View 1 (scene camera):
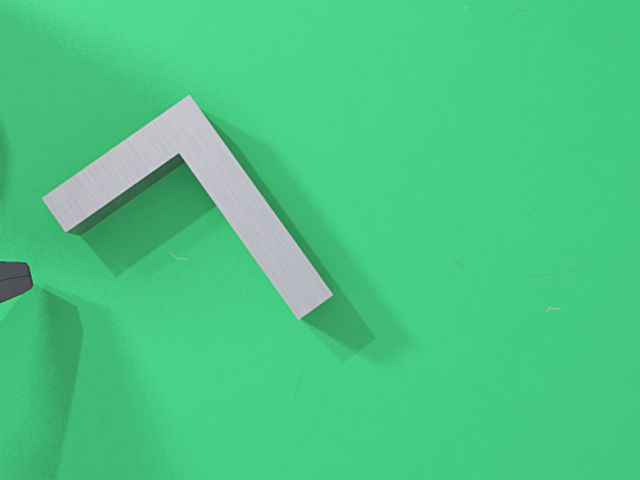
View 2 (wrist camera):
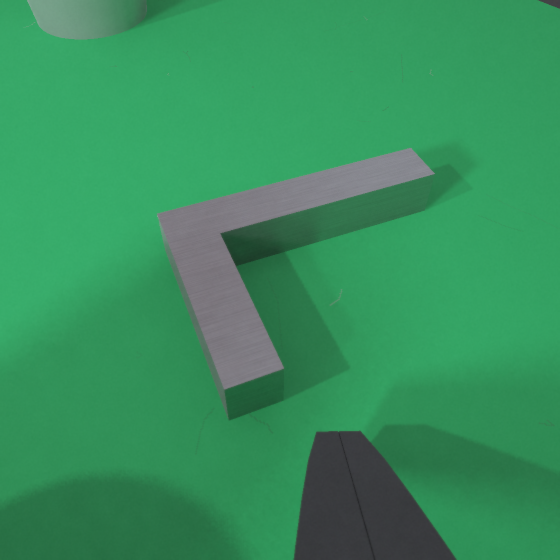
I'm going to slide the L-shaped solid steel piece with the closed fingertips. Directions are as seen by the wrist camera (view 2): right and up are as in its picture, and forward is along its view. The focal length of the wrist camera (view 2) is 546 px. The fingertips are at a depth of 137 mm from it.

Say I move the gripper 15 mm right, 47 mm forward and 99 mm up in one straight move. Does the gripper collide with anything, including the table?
No
